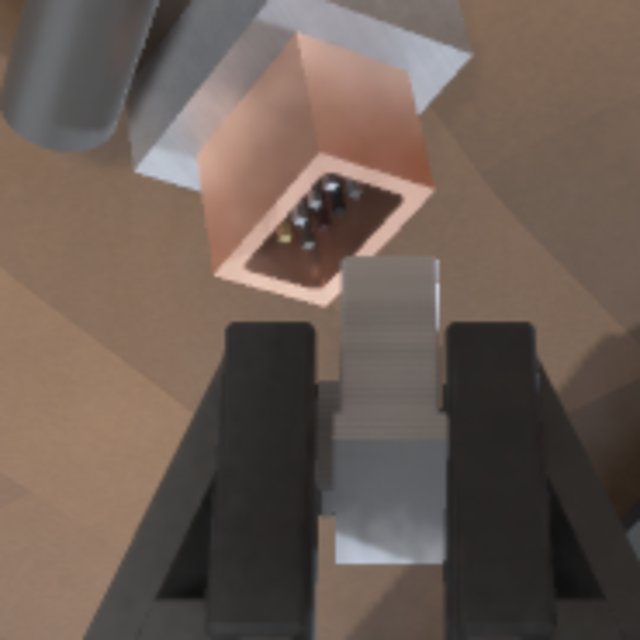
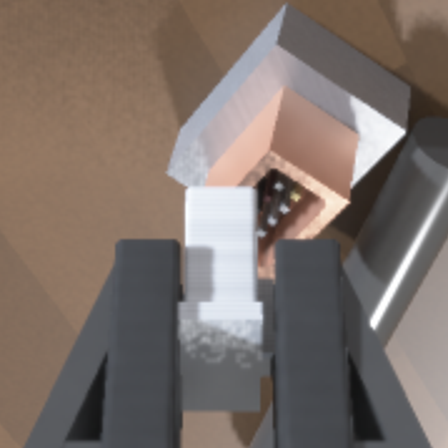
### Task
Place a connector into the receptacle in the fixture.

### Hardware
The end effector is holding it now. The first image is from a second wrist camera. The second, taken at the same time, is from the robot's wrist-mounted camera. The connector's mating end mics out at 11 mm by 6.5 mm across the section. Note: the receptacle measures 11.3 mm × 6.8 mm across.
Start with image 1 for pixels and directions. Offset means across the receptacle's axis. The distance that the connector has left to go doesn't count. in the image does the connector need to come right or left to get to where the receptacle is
left
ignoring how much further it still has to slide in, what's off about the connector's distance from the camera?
it's too far
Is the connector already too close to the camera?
No
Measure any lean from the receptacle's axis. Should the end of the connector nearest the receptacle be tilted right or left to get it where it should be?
left
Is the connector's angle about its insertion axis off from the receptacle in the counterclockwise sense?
Yes.
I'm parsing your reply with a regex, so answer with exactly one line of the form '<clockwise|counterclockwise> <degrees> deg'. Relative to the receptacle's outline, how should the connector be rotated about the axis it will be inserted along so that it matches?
clockwise 33 deg
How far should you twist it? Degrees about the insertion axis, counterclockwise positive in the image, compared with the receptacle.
-33
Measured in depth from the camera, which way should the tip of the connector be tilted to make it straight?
Toward the camera
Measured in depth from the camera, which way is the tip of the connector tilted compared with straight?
Away from the camera
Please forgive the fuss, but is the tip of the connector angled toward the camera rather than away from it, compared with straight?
No
